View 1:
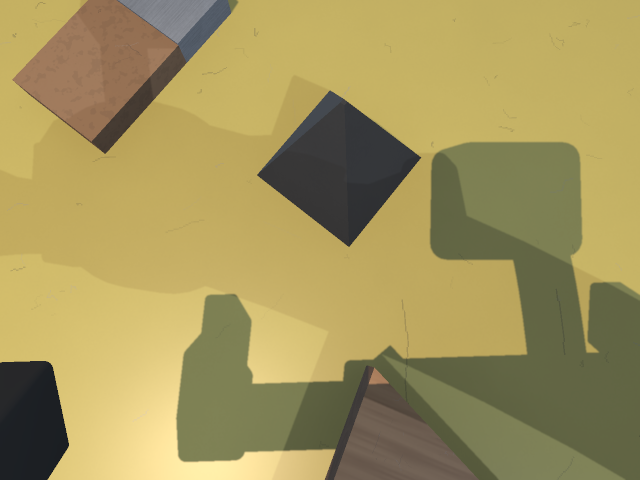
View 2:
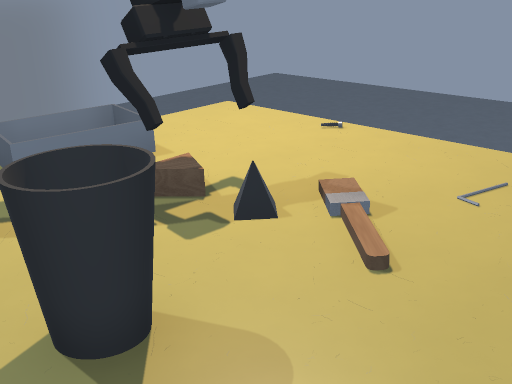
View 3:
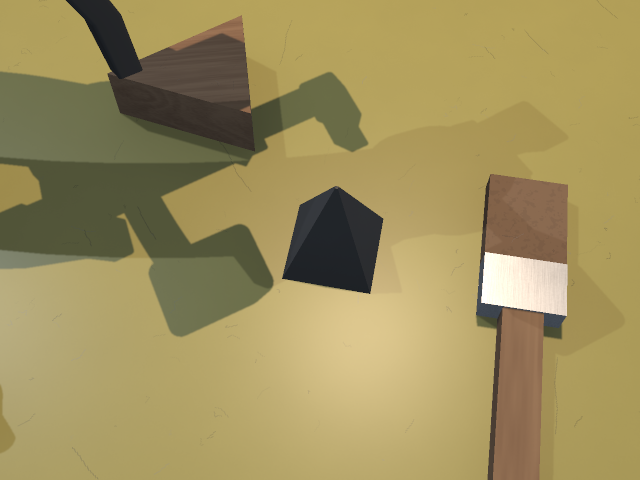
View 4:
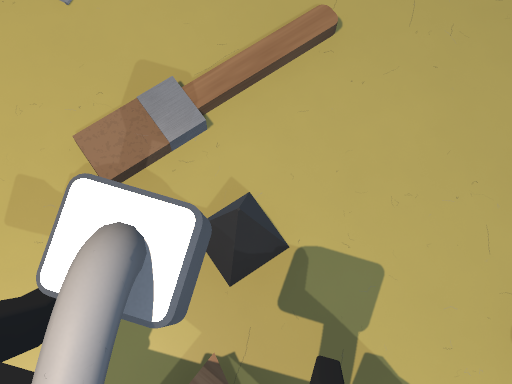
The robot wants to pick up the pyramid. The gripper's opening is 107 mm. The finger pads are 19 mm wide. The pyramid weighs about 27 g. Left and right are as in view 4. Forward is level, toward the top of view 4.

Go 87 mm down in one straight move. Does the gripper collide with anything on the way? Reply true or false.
true
